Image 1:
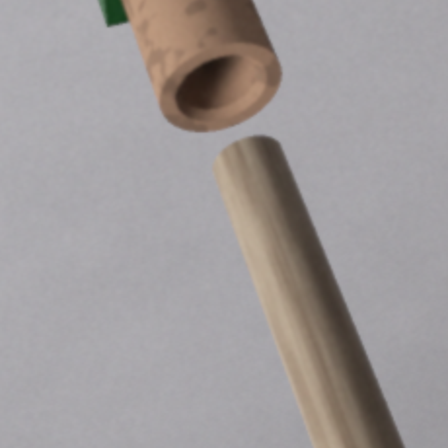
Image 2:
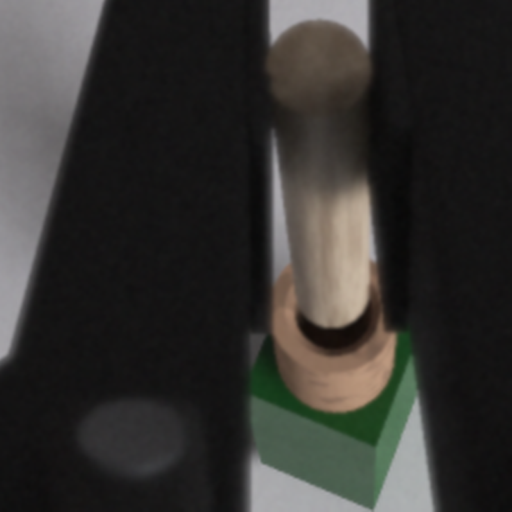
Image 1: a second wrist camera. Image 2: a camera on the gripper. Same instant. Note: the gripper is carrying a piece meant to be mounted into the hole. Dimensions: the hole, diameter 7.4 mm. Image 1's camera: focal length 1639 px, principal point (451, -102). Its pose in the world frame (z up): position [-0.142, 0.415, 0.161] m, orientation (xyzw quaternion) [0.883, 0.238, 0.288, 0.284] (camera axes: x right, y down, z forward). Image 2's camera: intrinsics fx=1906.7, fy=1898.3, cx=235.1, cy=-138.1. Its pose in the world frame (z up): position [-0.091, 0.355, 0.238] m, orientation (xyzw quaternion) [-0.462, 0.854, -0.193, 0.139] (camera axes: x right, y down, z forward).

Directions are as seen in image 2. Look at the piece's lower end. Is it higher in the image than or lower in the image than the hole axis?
lower
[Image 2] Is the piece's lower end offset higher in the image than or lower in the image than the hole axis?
lower
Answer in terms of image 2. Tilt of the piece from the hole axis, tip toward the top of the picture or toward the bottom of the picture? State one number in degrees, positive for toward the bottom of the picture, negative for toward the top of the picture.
0
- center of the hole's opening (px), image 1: (221, 88)
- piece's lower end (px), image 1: (247, 160)
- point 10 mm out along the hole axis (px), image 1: (252, 167)
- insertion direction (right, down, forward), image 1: [-0.37, -0.64, 0.67]
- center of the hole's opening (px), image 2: (332, 308)
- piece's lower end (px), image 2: (331, 290)
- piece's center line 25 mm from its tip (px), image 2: (326, 209)
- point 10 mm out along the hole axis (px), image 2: (331, 281)
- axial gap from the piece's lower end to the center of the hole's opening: 9.7 mm
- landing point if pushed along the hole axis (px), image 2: (333, 317)
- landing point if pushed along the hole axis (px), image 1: (218, 84)
